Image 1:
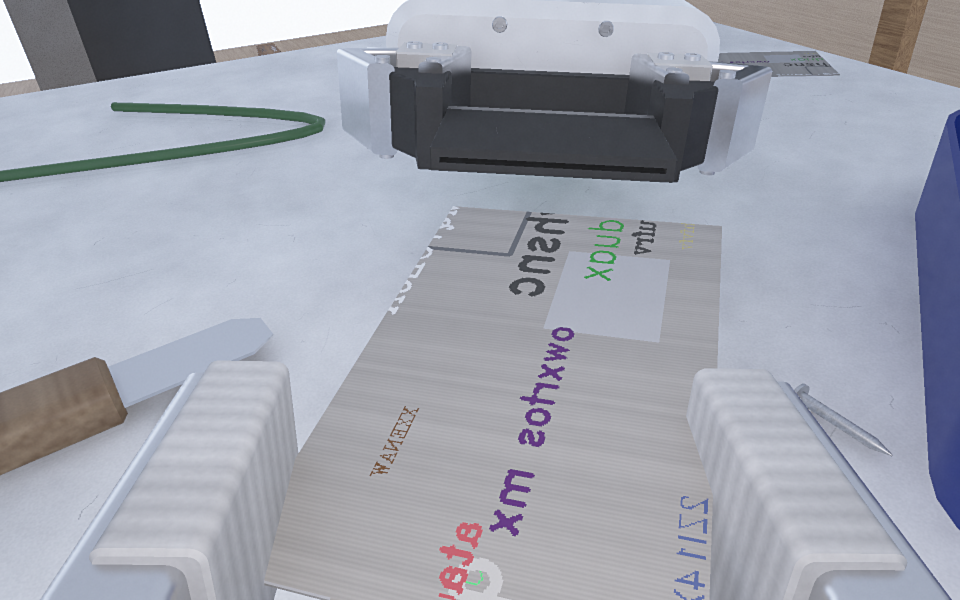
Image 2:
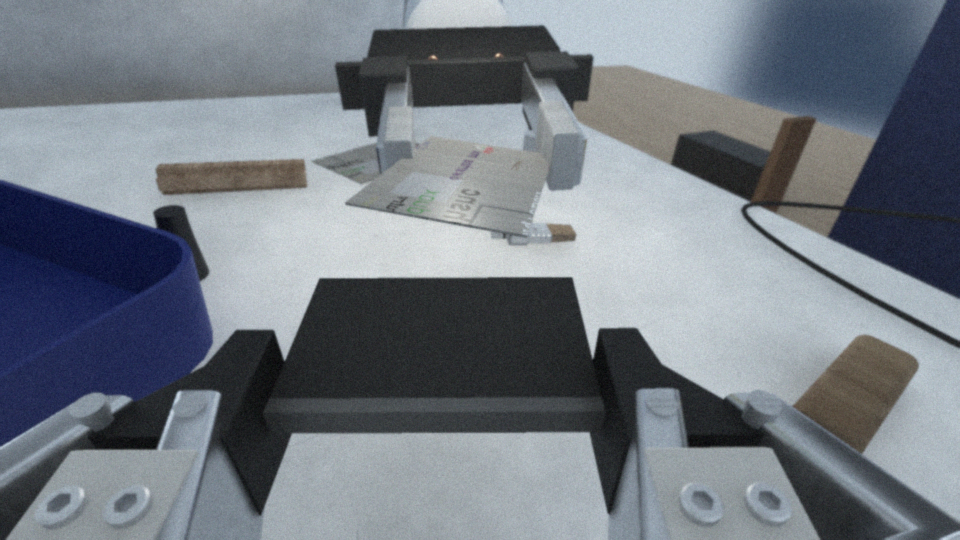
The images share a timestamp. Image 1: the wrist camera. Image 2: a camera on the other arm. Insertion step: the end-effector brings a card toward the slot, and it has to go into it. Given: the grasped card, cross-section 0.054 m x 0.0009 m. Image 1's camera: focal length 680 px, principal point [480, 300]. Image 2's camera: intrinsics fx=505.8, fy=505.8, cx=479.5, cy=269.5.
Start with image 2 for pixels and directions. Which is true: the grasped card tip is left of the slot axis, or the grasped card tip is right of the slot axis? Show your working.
Leading end at [433, 219], slot at [446, 286]
Gap along the axis ≈ 30.4 mm
Pushed straight in, it lands at [424, 286]
Its miss has a component of 21.9 px left
Scale that way ≈ 4.25 px/mm
Offset = 21.9 / 4.25 = 5.2 mm
Final answer: Left
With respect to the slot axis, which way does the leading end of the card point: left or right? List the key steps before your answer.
Leading end at [433, 219]
50 mm back along its center line: [472, 170]
If it were straight, that would be at [443, 149]
The difference has a component of 31.2 px right
At about 2.73 px/mm, that's 31.2 / 2.73 = 11.4 mm
Its back end leans asin(11.4 / 50) = 13° that way, so its leading end points left
Final answer: Left
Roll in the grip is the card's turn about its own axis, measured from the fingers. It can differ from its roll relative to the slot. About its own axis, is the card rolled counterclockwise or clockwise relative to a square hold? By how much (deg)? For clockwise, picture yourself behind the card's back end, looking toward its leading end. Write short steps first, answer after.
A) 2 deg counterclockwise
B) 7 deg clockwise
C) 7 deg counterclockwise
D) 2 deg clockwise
Across its leading end, its midline runs from [349, 204] to [522, 235]
Square in the fingers, that would run from [350, 214] to [523, 225]
So it's rolled about 7° counterclockwise
Final answer: C
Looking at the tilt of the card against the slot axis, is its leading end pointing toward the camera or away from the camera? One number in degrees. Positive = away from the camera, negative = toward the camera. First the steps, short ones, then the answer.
Leading end at [433, 219]
50 mm back along its center line: [472, 170]
If it were straight, that would be at [443, 149]
The difference has a component of 15.0 px away from the camera
At about 2.54 px/mm, that's 15.0 / 2.54 = 5.9 mm
Its back end leans asin(5.9 / 50) = 7° that way, so its leading end points toward the camera
Final answer: -7
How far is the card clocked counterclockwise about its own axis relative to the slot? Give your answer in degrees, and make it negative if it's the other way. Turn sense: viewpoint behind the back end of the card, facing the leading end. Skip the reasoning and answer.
5
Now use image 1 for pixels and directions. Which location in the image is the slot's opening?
[551, 165]
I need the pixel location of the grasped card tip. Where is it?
[580, 216]
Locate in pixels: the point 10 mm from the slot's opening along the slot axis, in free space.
[552, 180]
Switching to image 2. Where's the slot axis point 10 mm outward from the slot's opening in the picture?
[448, 261]
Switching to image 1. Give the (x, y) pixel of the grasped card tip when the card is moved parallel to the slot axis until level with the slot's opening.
[573, 166]
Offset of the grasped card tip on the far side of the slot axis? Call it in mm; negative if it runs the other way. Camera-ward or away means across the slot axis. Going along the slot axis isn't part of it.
0.9
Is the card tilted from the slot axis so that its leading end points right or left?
Right
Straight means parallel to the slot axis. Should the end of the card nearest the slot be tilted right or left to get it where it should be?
left
